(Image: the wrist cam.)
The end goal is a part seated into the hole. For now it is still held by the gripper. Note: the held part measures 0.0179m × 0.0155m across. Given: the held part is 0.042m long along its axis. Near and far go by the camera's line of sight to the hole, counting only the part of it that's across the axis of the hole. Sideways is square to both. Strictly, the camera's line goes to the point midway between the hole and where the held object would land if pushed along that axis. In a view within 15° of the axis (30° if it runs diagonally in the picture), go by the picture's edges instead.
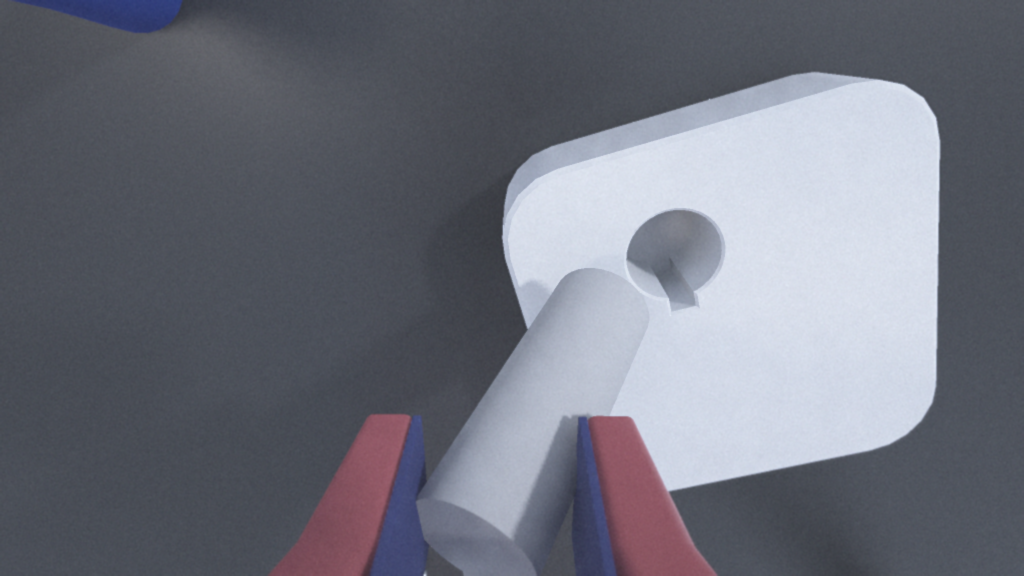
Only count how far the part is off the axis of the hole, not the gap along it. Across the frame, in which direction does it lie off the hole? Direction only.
left
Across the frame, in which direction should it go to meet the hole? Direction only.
right
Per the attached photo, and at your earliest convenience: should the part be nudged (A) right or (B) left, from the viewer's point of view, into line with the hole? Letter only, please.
A
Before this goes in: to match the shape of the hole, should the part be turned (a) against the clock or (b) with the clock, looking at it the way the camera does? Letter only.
a
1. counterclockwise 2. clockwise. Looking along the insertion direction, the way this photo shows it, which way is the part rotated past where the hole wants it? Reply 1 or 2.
2
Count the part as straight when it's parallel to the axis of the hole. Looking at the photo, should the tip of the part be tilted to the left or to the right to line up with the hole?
To the left.
